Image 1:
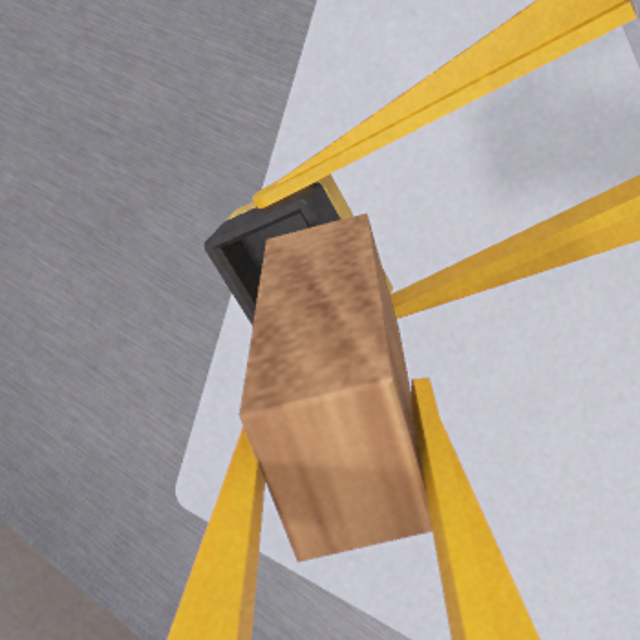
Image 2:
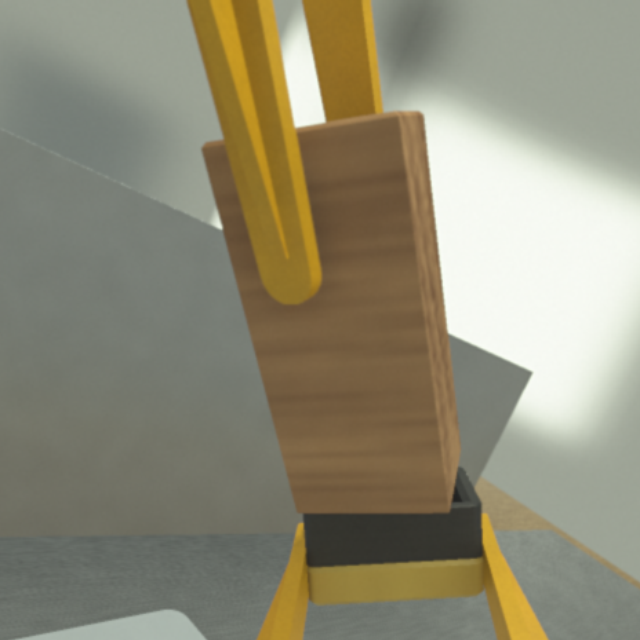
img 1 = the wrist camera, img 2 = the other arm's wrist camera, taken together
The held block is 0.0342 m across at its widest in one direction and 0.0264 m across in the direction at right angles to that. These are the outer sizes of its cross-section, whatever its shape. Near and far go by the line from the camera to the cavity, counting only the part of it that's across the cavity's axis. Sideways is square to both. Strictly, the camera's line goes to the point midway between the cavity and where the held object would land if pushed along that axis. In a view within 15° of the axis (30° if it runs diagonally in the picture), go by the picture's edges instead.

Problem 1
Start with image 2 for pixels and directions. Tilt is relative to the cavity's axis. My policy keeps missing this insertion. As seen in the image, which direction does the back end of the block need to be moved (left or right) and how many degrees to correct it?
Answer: Right, 6 degrees
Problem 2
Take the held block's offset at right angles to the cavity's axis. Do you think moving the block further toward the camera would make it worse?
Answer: Yes
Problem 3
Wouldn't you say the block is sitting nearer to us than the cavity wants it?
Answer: Yes
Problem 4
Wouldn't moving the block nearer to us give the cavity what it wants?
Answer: No
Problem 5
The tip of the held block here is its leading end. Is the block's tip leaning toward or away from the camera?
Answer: It's leaning away from the camera.
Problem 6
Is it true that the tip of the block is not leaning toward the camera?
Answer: Yes
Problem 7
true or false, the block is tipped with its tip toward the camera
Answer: false
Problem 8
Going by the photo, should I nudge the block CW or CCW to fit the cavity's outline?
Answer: Nudge it 14° CCW.
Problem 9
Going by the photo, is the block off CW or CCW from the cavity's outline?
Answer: It's off 14° CW.
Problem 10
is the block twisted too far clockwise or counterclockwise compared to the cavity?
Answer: clockwise
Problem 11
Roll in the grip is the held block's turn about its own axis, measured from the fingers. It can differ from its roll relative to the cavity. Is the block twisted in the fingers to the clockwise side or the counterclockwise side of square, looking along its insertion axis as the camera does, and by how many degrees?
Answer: the counterclockwise side, 13 degrees
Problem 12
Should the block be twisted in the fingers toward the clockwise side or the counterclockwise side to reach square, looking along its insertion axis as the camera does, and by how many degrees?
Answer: the clockwise side, 13 degrees
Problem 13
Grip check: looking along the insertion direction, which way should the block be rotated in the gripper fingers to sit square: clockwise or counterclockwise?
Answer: Clockwise
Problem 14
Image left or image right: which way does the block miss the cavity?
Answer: Image left
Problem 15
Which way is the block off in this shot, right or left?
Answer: It's off to the left.
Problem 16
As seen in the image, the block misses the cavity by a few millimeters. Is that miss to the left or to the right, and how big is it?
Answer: To the left, 2 mm
